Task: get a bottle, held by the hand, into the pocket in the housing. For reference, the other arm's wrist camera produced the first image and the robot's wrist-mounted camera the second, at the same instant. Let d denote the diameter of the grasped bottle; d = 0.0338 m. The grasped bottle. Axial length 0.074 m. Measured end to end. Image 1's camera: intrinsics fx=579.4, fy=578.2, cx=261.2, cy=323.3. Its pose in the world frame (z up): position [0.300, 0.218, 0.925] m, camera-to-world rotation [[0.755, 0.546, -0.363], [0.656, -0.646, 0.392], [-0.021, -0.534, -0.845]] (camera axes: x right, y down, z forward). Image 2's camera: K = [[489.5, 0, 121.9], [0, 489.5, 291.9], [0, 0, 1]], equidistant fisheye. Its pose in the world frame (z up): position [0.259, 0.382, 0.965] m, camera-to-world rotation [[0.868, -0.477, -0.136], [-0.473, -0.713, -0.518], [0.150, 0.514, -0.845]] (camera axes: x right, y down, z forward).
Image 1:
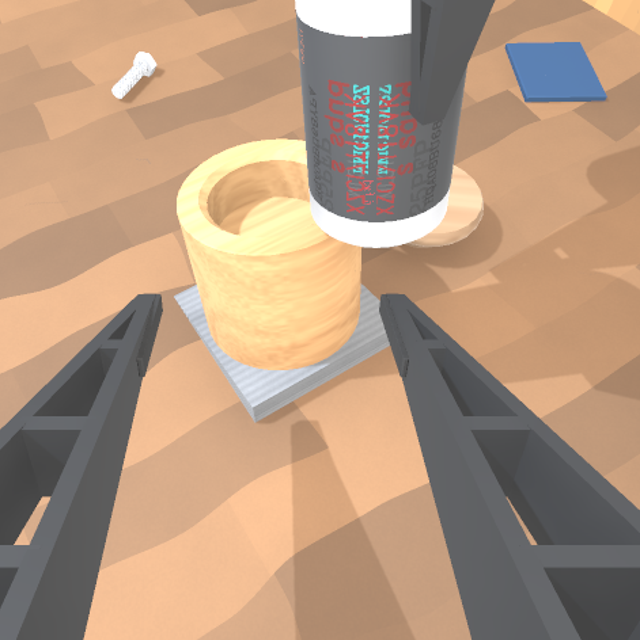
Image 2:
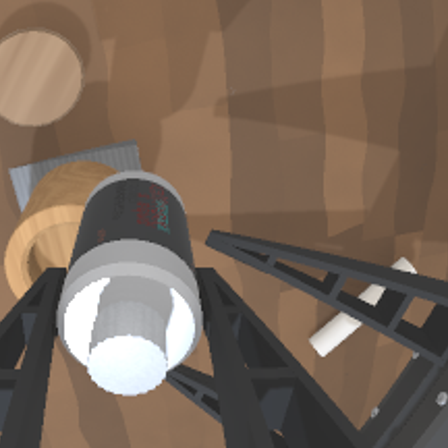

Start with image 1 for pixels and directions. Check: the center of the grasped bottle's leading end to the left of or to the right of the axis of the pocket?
Right

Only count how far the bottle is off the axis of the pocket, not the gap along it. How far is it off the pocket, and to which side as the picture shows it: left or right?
28.4 mm to the right

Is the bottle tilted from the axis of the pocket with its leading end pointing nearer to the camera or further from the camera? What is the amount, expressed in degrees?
1 deg nearer

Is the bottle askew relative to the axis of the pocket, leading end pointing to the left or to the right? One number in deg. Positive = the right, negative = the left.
1

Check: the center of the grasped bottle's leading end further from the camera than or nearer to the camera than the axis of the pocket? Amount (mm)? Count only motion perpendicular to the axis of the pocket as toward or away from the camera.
11.5 mm nearer

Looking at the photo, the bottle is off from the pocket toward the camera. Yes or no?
Yes
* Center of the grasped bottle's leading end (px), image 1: (377, 209)
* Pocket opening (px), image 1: (268, 190)
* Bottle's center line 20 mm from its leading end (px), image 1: (379, 139)
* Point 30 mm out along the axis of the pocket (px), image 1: (255, 85)
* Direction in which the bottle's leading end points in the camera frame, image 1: [0.12, 0.66, 0.74]
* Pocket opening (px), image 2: (73, 270)
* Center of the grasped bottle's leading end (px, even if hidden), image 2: (134, 216)
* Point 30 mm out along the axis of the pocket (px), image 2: (64, 320)
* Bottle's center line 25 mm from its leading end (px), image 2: (132, 251)
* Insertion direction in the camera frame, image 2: [0.02, -0.55, 0.84]
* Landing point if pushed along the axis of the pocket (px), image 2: (134, 215)
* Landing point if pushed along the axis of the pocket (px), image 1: (377, 211)

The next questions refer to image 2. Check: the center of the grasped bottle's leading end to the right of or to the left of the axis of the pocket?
Right

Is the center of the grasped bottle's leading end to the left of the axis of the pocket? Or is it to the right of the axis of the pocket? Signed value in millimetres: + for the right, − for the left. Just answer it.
18.8
